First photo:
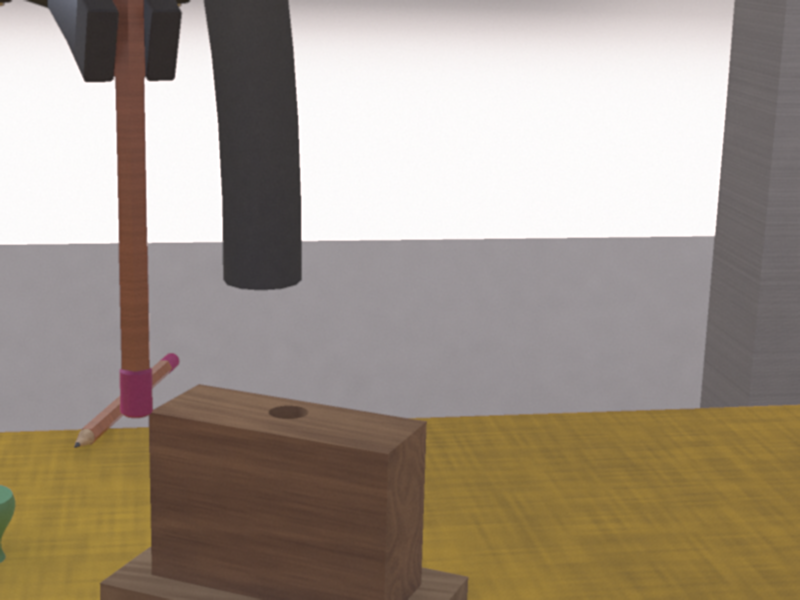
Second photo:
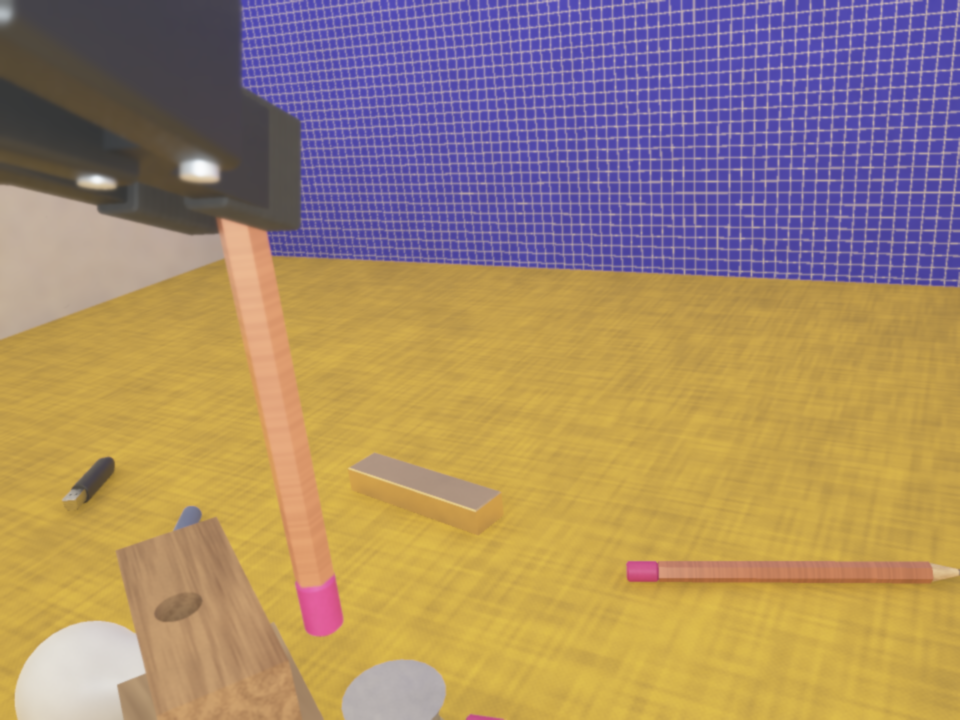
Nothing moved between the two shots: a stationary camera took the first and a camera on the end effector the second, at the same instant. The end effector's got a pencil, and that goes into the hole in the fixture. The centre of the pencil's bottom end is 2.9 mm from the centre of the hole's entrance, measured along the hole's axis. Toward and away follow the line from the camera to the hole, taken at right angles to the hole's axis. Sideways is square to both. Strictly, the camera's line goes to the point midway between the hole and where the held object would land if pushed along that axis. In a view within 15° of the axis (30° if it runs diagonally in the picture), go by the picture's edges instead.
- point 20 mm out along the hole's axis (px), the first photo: (288, 346)
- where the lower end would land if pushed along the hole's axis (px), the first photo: (136, 424)
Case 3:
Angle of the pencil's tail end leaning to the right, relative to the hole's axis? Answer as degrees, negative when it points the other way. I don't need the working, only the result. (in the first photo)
0.1
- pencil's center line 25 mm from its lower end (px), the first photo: (135, 329)
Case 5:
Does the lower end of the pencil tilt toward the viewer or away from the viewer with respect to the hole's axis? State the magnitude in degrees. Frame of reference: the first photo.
0.1° toward
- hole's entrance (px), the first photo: (288, 412)
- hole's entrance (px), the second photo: (178, 606)
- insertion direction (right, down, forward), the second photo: [0.10, 0.93, 0.36]
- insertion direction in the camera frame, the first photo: [-0.03, 0.97, 0.25]
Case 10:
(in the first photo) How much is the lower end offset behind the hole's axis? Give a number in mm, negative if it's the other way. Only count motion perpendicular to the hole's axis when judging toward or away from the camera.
-7.6
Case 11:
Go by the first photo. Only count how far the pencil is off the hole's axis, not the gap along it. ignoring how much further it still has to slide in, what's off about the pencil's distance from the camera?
it's too close
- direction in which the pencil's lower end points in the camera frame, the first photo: [-0.03, 0.97, 0.25]
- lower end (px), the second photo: (324, 626)
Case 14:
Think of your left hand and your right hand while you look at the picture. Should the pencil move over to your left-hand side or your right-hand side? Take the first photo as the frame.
It should move over to the right-hand side.
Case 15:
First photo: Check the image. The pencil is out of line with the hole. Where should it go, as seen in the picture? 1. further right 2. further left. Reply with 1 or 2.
1
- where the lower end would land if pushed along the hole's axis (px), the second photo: (327, 636)
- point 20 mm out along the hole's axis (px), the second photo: (159, 539)
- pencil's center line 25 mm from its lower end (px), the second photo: (305, 534)
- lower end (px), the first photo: (136, 414)
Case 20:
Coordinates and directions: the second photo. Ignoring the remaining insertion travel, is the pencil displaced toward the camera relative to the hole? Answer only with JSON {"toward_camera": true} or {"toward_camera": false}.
{"toward_camera": true}
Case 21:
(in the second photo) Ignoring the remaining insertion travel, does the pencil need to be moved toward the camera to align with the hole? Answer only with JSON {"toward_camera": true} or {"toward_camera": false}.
{"toward_camera": false}
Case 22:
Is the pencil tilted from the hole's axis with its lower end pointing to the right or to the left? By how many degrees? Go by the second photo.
0.2° right
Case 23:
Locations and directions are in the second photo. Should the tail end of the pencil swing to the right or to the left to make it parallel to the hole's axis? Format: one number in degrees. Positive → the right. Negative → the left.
0.2
